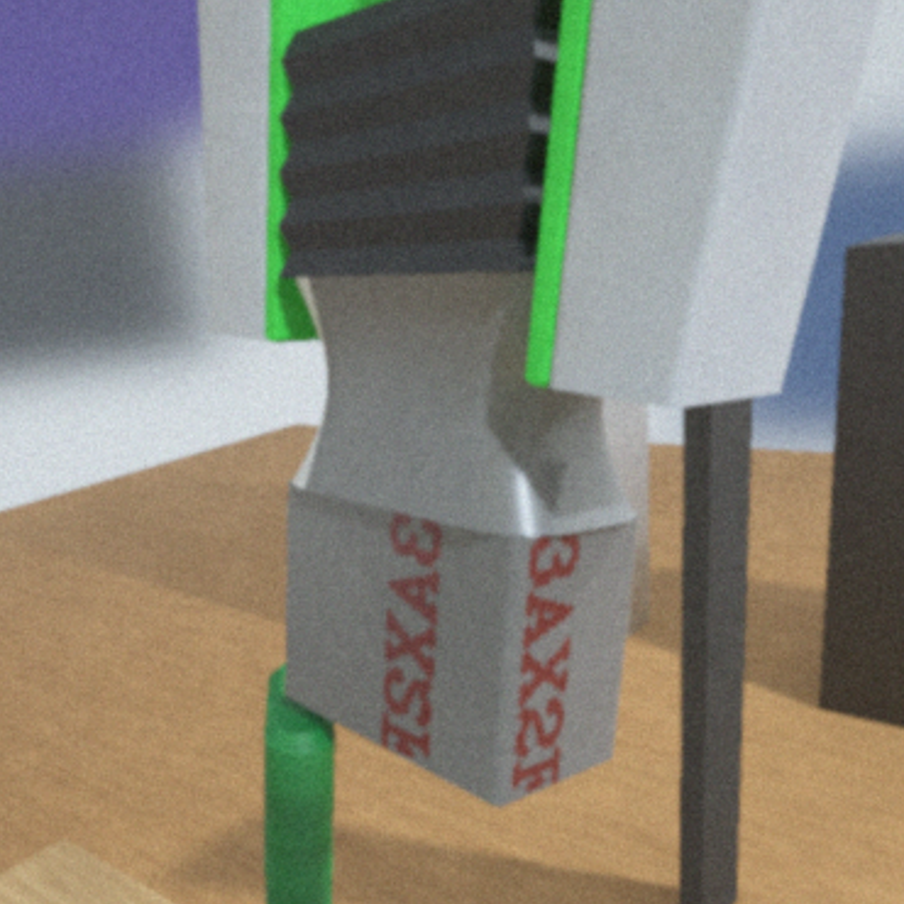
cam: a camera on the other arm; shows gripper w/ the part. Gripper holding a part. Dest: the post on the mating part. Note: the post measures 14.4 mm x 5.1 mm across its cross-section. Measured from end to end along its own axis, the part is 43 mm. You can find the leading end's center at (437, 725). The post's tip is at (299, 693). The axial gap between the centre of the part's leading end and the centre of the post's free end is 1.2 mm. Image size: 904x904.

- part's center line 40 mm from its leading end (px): (474, 79)
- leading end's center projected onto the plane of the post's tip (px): (436, 741)
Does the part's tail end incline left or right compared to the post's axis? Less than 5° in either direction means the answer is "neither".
neither
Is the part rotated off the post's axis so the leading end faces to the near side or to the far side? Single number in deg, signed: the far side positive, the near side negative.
-4
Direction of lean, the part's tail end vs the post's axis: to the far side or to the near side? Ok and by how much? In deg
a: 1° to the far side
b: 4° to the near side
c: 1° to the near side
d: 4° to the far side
d
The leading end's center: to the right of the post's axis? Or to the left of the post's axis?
right
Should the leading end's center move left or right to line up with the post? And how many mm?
left, 9.8 mm
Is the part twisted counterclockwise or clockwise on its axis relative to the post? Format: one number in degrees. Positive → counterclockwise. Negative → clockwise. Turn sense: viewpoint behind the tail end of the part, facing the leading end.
38
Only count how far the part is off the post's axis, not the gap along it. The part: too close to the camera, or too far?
Too close
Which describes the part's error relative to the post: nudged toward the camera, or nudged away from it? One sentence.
It's nudged toward the camera.
